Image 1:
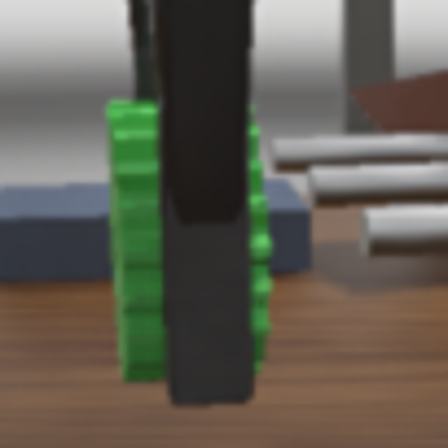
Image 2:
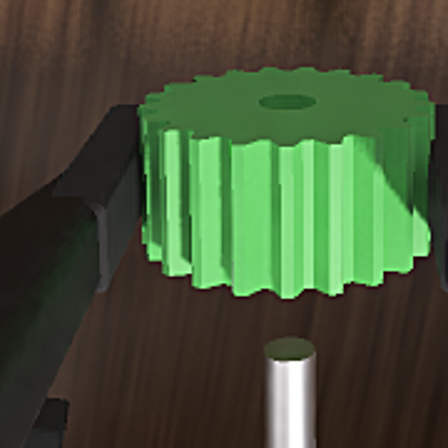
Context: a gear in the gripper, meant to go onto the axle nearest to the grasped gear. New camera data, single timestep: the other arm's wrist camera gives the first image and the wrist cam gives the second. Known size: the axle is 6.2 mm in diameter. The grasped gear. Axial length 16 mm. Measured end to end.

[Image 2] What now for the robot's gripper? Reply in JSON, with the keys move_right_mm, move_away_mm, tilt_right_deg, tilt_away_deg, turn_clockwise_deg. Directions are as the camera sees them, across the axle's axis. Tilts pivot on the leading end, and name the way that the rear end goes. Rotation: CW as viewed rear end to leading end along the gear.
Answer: {"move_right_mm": 0.0, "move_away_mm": -0.2, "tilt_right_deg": 0, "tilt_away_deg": 0, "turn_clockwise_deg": 0}
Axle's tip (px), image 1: (364, 233)
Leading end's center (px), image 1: (249, 239)
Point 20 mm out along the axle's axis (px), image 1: (204, 239)
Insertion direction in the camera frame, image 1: [0.98, -0.06, 0.18]
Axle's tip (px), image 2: (289, 349)
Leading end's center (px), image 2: (288, 234)
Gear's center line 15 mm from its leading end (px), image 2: (287, 112)
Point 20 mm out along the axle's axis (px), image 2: (288, 191)
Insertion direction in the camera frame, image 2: [0.00, 0.98, 0.17]
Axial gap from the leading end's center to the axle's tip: 14 mm
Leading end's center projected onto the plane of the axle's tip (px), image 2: (289, 348)
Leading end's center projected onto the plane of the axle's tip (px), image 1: (364, 235)
